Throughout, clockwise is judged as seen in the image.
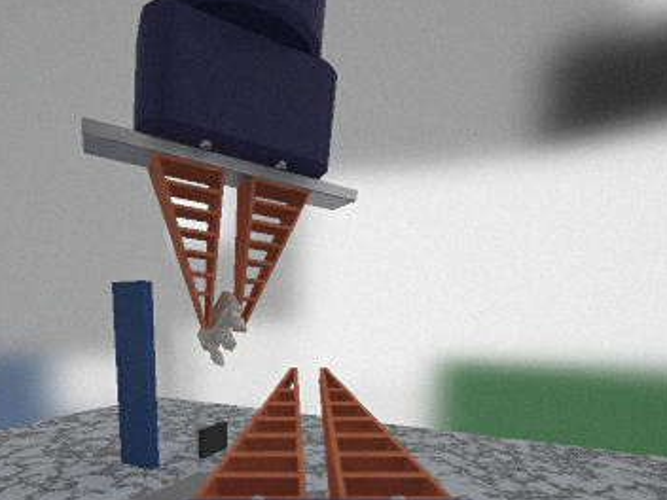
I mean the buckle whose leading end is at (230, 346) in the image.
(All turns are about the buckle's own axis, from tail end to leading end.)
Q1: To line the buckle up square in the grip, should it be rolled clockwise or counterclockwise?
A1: counterclockwise
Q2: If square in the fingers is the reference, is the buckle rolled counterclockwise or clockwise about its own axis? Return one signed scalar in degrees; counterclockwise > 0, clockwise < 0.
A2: -20
